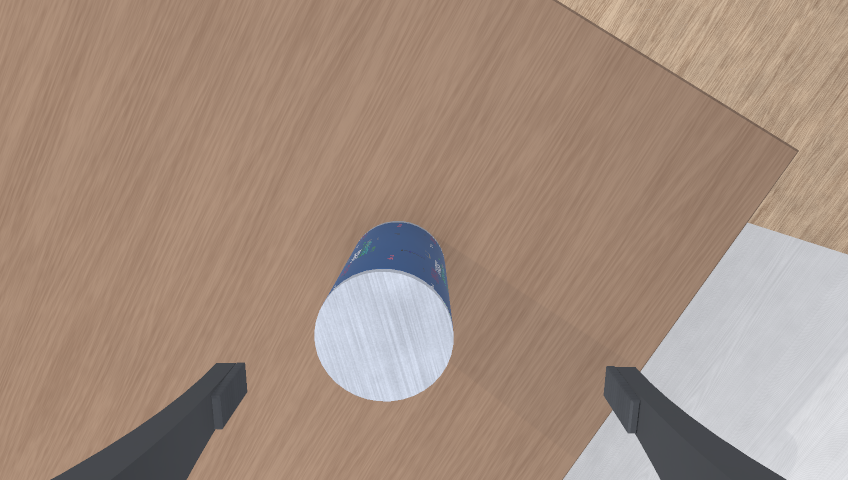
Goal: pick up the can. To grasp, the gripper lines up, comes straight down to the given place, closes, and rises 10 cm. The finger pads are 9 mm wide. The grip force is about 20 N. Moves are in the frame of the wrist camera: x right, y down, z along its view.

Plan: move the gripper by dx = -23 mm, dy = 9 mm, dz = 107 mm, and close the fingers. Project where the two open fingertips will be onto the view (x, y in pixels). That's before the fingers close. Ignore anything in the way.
(277, 336) and (478, 338)

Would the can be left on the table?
No

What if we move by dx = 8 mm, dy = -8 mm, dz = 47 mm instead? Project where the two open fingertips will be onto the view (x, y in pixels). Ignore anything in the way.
(312, 321) and (580, 324)

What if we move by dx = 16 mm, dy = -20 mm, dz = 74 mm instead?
(347, 281) and (580, 283)
